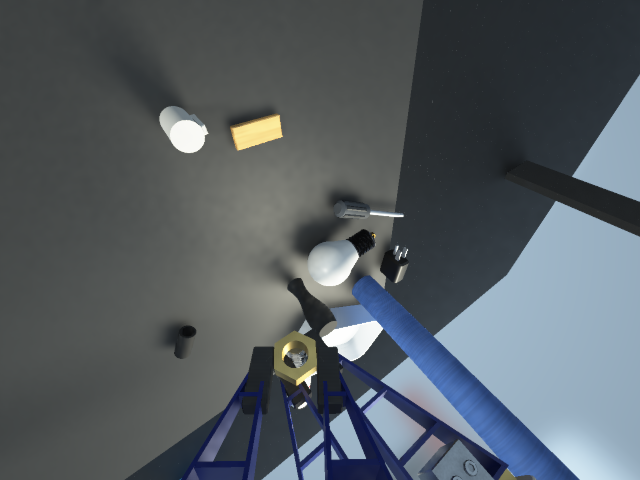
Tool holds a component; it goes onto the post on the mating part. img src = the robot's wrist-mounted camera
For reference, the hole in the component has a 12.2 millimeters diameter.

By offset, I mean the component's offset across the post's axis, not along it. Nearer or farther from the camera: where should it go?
farther

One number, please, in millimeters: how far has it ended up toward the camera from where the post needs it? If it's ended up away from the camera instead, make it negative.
+9.7 mm

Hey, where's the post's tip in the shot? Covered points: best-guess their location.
[295, 342]

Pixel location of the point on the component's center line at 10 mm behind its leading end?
[295, 354]

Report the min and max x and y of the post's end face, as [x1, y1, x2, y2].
[284, 331, 306, 354]

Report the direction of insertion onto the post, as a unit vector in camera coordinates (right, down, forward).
[-0.05, 0.65, 0.76]

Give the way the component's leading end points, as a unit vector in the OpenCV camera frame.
[-0.05, 0.65, 0.76]

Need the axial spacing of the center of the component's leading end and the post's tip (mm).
2.3 mm

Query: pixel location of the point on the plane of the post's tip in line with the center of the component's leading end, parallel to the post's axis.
[295, 362]

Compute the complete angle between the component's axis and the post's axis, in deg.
0°
